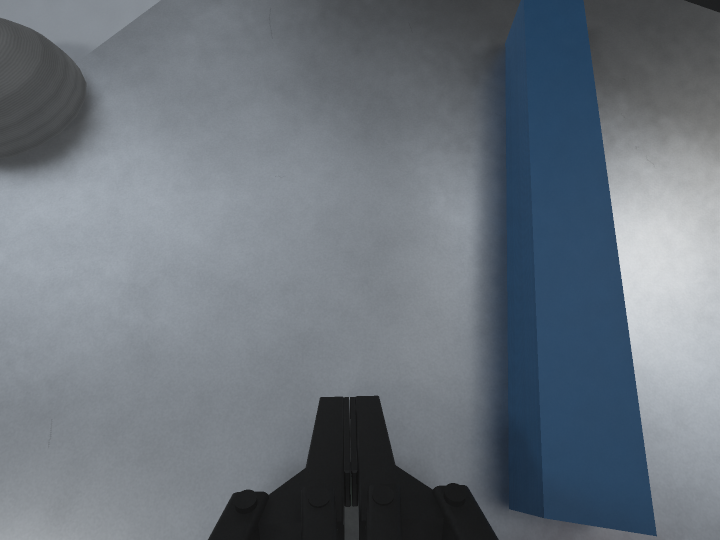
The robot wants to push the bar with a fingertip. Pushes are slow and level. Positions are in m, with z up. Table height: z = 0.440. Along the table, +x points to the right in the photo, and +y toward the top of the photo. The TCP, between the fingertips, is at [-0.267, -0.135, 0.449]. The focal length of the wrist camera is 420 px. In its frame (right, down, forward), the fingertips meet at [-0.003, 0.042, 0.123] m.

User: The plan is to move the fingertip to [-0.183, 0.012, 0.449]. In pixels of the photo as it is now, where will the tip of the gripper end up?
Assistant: [541, 67]

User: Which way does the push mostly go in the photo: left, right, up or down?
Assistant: up

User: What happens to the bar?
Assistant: It slides, and turns clockwise by about 10° (seen from above).

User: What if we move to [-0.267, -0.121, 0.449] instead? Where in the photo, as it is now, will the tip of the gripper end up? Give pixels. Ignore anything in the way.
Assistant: [350, 366]

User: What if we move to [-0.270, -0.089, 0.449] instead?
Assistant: [343, 270]

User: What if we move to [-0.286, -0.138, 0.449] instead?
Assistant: [285, 422]
